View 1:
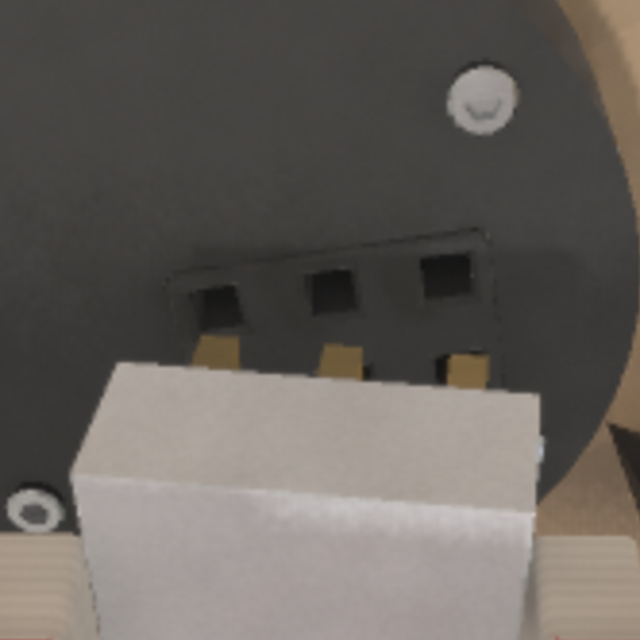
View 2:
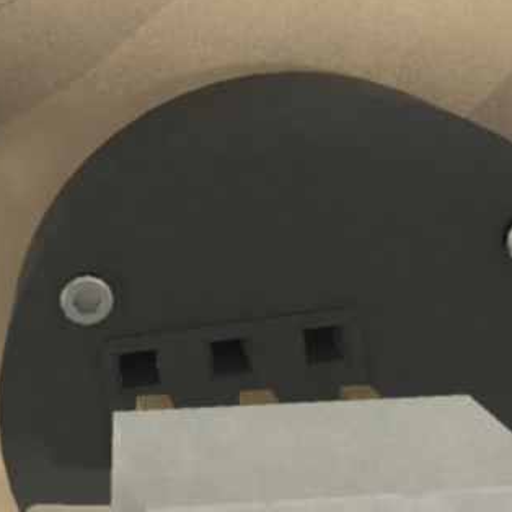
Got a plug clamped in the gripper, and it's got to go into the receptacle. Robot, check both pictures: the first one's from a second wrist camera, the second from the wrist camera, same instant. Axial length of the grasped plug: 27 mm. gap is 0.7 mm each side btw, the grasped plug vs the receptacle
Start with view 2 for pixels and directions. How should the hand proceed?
Swing the plug's tail end 7 deg left, pivoting on its leading end. Turn it 9 deg counterclockwise, as seen from its tail end. Then slide it straight in.
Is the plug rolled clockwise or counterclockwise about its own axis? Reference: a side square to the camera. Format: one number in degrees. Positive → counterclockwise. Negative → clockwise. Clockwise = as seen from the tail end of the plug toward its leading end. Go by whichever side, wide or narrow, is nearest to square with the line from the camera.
-30
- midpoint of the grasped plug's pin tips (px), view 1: (343, 411)
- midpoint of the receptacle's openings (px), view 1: (340, 345)
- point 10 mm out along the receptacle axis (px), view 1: (339, 400)
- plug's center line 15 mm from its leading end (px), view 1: (322, 510)
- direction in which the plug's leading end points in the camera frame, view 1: [0.13, -0.68, 0.72]
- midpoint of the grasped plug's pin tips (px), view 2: (251, 452)
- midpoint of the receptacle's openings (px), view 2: (237, 401)
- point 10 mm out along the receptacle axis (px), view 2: (252, 445)
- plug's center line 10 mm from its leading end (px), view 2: (282, 505)
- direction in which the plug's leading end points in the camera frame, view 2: [-0.13, -0.18, 0.98]
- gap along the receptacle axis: 11.7 mm
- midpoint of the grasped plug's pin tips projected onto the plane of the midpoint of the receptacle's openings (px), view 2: (234, 401)
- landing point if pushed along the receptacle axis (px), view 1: (343, 345)
